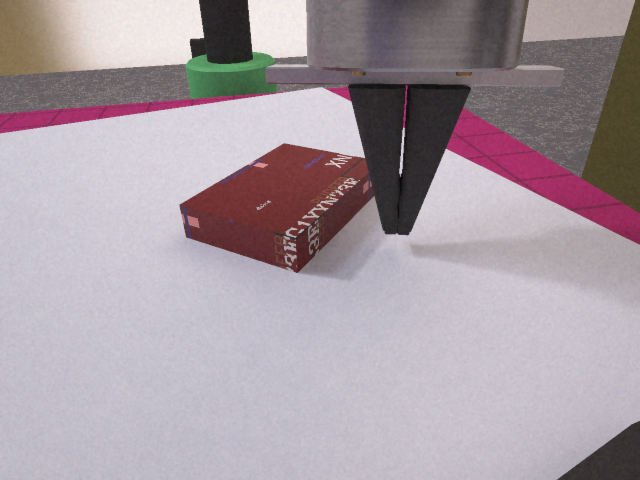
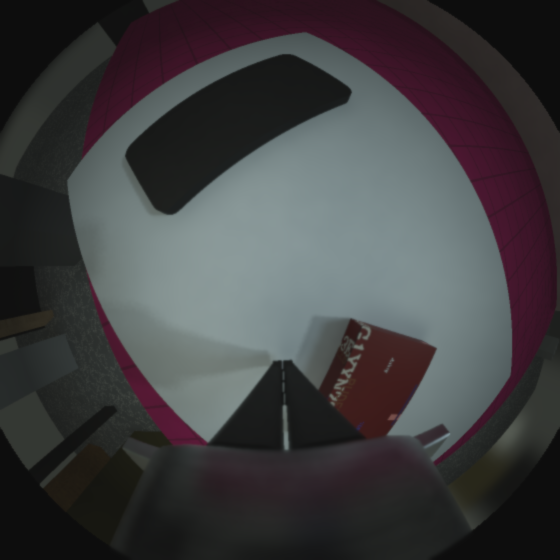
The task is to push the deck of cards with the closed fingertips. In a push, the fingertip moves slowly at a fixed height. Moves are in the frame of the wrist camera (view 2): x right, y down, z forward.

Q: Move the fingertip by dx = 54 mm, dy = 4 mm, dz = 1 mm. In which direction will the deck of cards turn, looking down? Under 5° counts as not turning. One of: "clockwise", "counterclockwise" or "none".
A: clockwise

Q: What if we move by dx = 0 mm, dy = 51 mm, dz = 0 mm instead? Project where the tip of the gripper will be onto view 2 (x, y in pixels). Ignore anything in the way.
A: (282, 434)

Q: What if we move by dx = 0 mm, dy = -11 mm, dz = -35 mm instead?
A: (284, 381)

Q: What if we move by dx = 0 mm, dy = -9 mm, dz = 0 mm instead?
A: (282, 353)

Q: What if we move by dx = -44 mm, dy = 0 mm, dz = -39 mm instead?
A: (170, 398)
